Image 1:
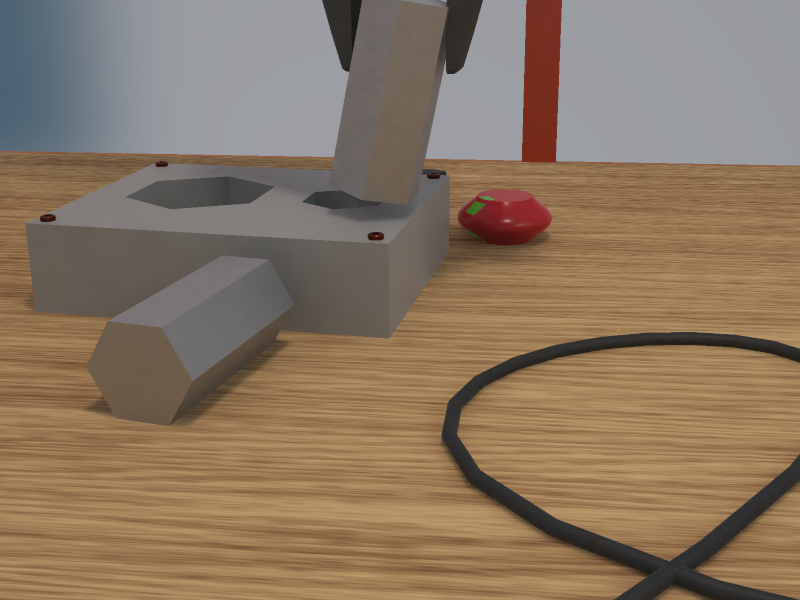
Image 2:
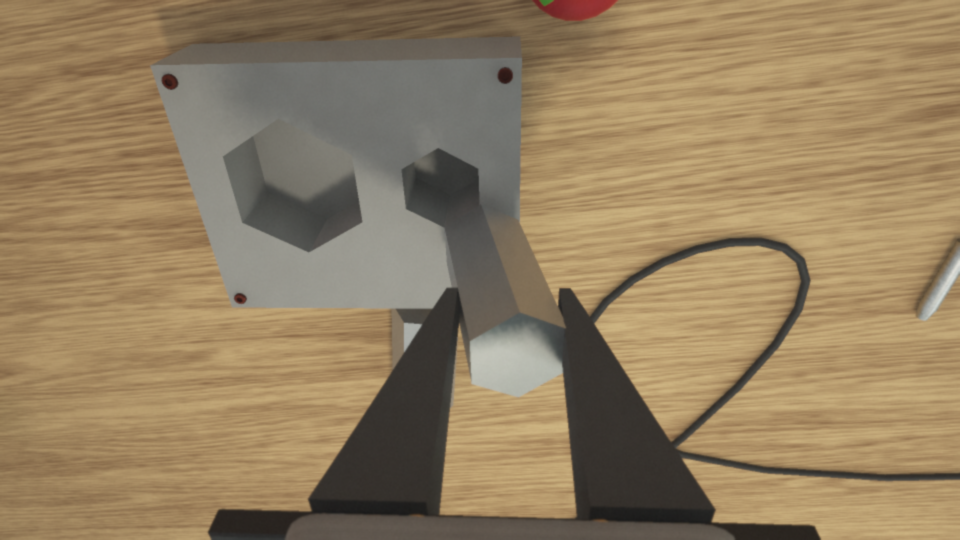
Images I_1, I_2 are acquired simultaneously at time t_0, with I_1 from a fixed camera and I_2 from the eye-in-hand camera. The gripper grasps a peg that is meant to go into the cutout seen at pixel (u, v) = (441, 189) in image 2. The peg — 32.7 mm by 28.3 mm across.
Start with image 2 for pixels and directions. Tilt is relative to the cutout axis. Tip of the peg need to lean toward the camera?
Yes
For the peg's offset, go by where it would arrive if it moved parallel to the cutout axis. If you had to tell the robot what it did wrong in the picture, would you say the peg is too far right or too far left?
I'd say it's too far right.
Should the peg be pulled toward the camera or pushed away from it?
pulled
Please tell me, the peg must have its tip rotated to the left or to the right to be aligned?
To the right.
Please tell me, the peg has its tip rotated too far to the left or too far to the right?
Too far to the left.
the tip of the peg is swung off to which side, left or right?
left
